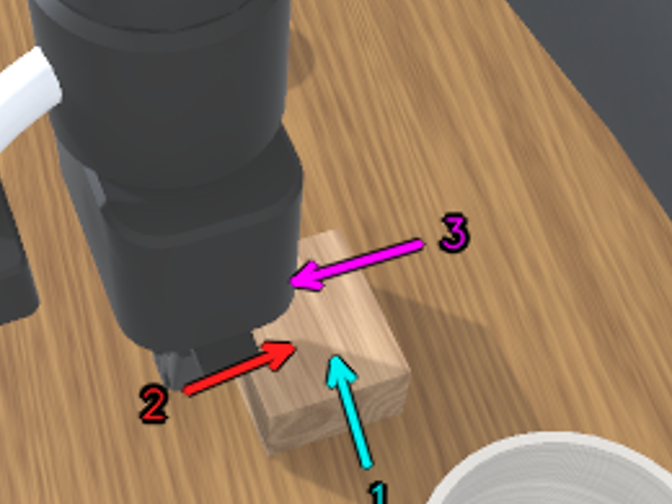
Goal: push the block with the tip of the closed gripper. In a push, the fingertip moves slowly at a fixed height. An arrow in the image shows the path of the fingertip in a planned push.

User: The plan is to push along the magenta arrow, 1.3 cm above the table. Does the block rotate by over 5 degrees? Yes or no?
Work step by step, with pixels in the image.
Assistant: The push goes from [419, 244] to [295, 281].
In the image, it goes mostly left.
The center of mass is at [304, 340].
The push's line passes above the center of mass.
Pushing left, above the center of mass, turns it counterclockwise.
Answer: Yes
